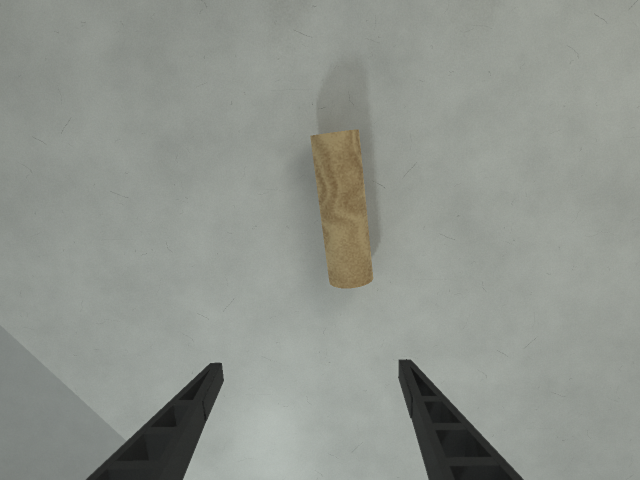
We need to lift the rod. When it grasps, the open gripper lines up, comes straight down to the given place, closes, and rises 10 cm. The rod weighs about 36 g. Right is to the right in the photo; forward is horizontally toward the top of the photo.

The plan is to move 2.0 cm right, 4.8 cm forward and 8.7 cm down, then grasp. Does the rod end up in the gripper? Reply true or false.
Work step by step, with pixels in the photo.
Open fingertips: (288, 219) and (409, 216)
Their height above the table: 1.4 cm
Way in: clear.
The fingers overlap it by 1.5 cm from their tips.
Width at the pads: 2.9 cm
Once gripped, the pads press on it about 5° from head-on.
Weight: about 36 g
Center of mass: (343, 209), 0.5 cm horizontally from the middle of where it's gripped
The pads can hold that.
Answer: true
